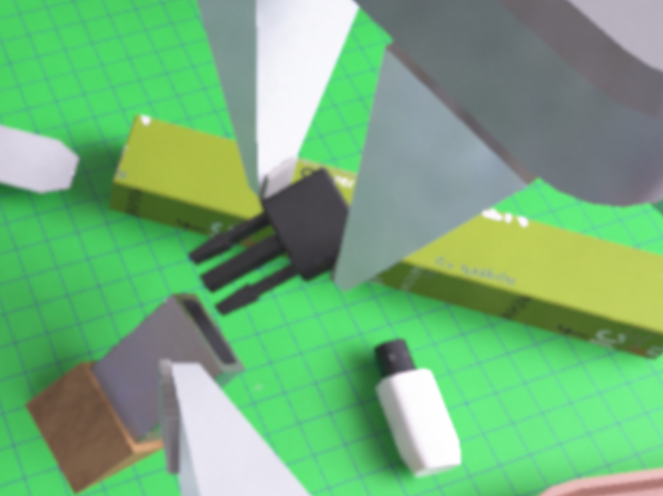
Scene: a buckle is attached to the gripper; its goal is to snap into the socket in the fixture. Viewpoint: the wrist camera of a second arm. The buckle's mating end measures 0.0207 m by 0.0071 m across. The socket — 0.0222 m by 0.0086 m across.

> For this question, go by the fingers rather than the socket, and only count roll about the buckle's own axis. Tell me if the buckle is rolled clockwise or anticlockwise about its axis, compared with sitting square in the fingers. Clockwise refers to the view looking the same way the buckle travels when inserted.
clockwise
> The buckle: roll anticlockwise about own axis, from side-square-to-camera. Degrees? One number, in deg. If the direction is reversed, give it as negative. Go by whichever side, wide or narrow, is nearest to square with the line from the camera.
-21
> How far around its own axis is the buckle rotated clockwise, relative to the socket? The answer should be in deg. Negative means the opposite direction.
3
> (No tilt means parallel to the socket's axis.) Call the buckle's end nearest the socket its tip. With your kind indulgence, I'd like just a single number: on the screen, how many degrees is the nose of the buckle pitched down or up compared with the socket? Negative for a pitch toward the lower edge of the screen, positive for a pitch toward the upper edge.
+13°
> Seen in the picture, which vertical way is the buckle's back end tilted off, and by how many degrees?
Down, 13°
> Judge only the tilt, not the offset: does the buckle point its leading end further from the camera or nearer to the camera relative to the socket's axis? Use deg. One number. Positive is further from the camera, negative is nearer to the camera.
-19
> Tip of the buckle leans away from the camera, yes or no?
No
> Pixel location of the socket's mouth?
(209, 331)
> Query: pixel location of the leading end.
(204, 285)
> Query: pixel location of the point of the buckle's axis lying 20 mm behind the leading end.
(270, 249)
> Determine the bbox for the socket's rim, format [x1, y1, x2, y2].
[179, 298, 238, 365]
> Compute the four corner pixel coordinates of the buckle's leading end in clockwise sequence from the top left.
(186, 253), (193, 260), (222, 317), (216, 311)
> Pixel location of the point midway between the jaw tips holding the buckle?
(308, 231)
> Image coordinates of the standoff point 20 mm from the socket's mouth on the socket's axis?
(260, 286)
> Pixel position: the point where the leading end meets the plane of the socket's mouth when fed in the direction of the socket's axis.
(183, 304)
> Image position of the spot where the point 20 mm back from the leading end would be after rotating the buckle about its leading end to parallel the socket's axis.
(256, 238)
